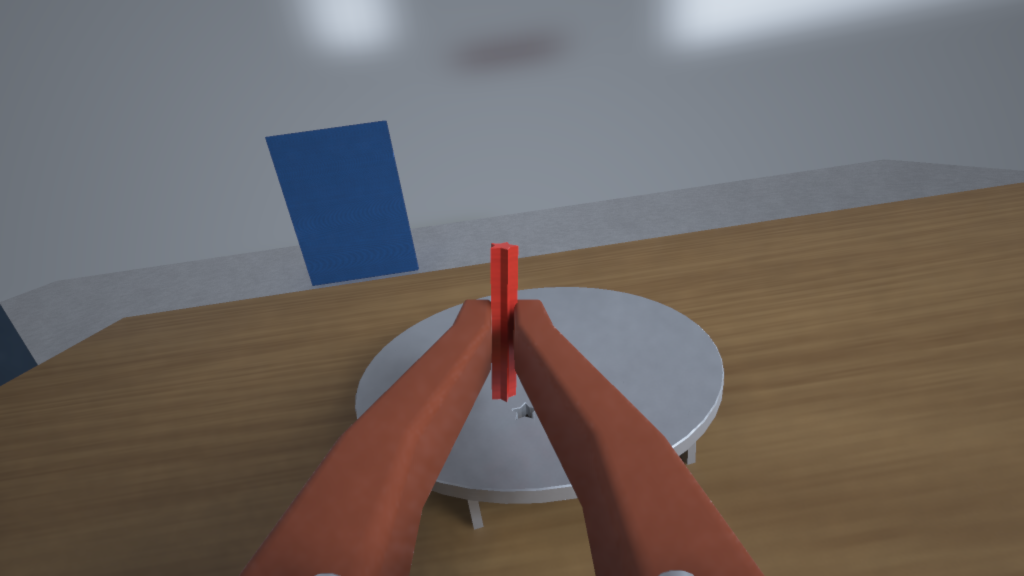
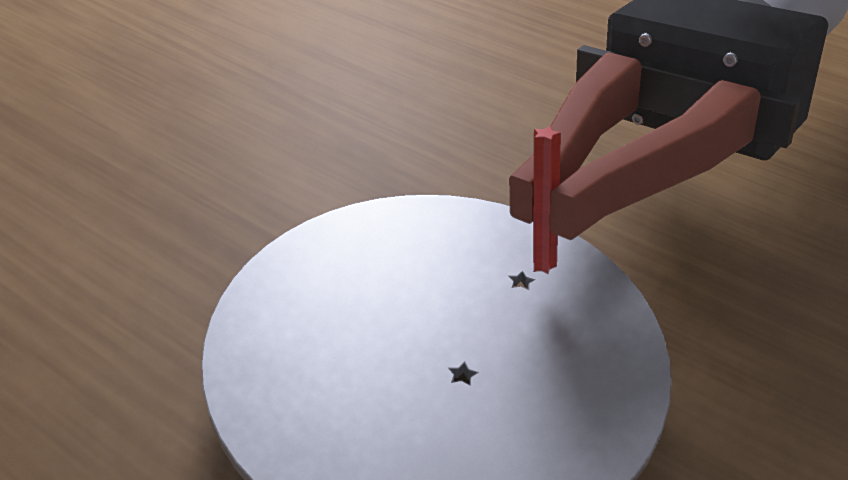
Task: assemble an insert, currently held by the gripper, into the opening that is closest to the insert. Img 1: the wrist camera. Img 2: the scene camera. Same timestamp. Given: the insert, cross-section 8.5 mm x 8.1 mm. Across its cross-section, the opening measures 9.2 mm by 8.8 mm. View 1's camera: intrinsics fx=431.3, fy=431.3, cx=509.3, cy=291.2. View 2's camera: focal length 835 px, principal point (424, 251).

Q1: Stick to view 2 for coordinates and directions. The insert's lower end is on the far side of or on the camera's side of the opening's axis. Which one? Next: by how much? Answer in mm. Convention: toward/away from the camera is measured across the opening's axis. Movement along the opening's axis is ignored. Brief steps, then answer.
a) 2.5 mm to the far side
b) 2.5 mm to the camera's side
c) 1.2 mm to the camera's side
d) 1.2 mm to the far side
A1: View 2: tip at (543, 267), opening at (521, 280)
View 1: tip at (502, 395), opening at (524, 411)
Let g be the gap along the axis, d the offset away from view 2's camera, and s the offset to the right in view 2
s ≈ 6.8 mm
In view 2 it looks 5.7 mm out along the axis: 0.73 g + 0.69 d - 0.01 s = 5.7
In view 1 it looks 6.1 mm out along the axis: 0.8 g - 0.54 d - 0.26 s = 6.1
Solving: g = 9.0 mm, d = -1.2 mm
Answer: c
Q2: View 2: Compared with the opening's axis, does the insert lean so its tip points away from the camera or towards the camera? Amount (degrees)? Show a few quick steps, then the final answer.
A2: Tip at (543, 267)
50 mm back along its center line: (546, 138)
If it were straight, that would be at (565, 145)
The difference has a component of 5.9 px away from the camera
At about 1.87 px/mm, that's 5.9 / 1.87 = 3.2 mm
Its tail end leans asin(3.2 / 50) = 4° that way, so its tip points towards the camera
Answer: Towards, 4°
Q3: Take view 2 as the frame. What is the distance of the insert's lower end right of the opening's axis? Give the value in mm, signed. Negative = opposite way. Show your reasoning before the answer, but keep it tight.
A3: Tip at (543, 267), opening at (521, 280)
Gap along the axis ≈ 9.0 mm
Pushed straight in, it lands at (540, 286)
Its miss has a component of 19.6 px right
Scale that way ≈ 2.9 px/mm
Offset = 19.6 / 2.9 = 6.8 mm
Answer: 6.8
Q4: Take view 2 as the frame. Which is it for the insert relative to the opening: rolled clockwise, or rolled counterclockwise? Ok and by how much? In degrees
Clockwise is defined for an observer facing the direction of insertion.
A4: Clockwise, 13°
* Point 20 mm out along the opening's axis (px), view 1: (517, 361)
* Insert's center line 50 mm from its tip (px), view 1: (503, 251)
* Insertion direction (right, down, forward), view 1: [0.13, 0.92, 0.37]
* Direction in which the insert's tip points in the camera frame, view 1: [-0.01, 0.93, 0.37]
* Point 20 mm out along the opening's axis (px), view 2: (528, 237)
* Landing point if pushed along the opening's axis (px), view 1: (506, 417)
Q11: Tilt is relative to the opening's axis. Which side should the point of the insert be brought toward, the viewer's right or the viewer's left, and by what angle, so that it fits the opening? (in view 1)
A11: The viewer's right, 8°
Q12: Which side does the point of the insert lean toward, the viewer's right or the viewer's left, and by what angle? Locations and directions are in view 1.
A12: The viewer's left, 8°
